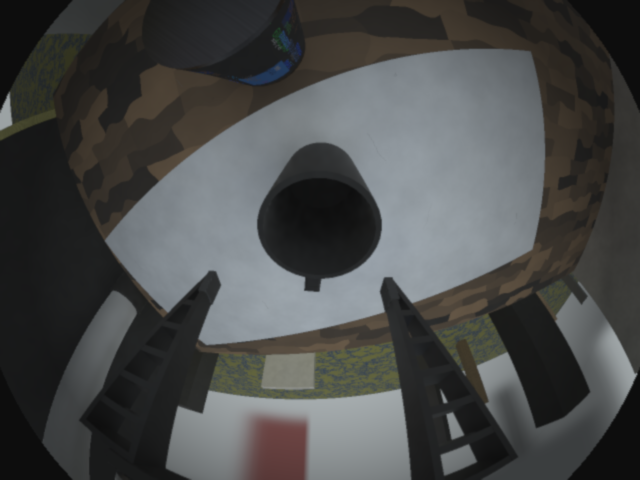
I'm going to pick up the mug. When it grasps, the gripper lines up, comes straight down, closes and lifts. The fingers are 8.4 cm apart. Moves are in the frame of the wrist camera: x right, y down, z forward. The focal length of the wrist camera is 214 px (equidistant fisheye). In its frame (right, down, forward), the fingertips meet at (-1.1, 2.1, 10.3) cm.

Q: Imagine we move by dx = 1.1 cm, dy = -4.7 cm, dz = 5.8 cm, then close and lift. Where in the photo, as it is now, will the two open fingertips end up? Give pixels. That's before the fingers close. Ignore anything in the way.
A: (265, 205) and (374, 207)

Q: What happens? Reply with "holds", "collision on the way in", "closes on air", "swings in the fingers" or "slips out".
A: holds

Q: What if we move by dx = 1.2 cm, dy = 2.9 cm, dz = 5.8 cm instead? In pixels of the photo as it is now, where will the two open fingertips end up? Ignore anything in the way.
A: (267, 301) and (373, 304)

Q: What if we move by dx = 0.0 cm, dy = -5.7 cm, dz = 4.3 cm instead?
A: (246, 188) and (363, 190)
